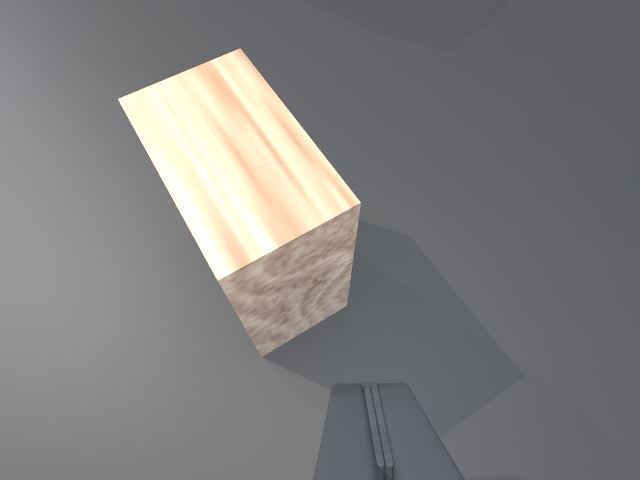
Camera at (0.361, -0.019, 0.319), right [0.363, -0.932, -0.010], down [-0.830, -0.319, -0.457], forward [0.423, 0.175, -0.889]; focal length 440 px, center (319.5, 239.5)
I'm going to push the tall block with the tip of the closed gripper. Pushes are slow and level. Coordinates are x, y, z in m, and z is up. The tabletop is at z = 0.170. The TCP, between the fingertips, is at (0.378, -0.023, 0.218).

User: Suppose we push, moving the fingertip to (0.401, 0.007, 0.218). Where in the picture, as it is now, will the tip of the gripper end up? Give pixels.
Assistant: (286, 261)

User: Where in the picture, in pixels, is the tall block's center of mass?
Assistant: (252, 220)

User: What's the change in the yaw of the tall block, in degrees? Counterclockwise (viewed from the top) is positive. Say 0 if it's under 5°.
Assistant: 0

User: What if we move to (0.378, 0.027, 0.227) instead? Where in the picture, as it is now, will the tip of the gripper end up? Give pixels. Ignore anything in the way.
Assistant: (157, 298)

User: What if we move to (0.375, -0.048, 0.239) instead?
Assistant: (521, 451)

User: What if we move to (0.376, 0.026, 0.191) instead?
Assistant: (200, 350)

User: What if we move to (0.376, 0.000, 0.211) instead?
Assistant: (275, 369)
